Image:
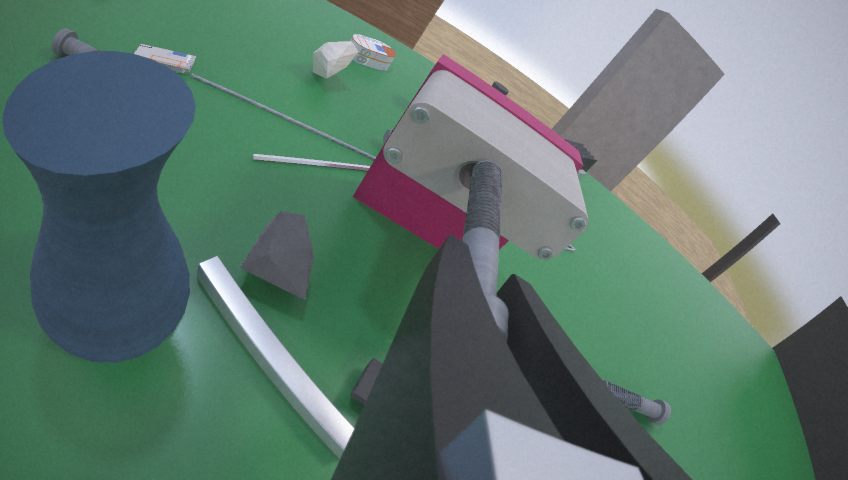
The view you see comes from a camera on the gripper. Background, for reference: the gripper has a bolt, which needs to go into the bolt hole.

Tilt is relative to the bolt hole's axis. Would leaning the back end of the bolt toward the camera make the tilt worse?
No
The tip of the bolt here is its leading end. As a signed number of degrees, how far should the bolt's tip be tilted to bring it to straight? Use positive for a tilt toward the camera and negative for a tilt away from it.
-4°
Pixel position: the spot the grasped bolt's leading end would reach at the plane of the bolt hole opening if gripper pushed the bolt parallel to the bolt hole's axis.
(487, 170)
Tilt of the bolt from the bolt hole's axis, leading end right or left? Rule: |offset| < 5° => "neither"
neither
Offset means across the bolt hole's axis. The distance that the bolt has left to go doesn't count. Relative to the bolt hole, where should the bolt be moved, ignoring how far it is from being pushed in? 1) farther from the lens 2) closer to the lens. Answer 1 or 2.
1
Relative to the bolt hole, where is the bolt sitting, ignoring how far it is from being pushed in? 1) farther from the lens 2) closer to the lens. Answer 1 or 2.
2
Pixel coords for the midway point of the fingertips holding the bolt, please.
(479, 272)
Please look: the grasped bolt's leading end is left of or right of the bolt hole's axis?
Right
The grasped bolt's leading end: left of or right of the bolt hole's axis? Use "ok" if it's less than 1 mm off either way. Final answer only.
Right
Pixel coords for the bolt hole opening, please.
(473, 179)
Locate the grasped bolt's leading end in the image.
(487, 172)
